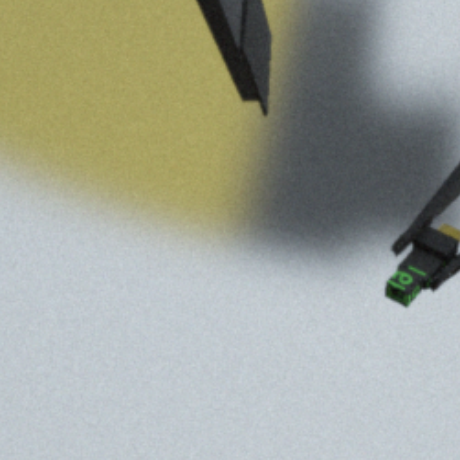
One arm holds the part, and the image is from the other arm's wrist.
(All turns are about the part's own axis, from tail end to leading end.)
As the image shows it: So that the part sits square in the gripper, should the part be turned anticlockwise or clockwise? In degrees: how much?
20 degrees clockwise

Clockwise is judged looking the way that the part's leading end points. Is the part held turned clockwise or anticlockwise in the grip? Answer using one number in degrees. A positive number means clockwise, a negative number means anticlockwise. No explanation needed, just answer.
20

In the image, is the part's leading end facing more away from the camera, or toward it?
Toward
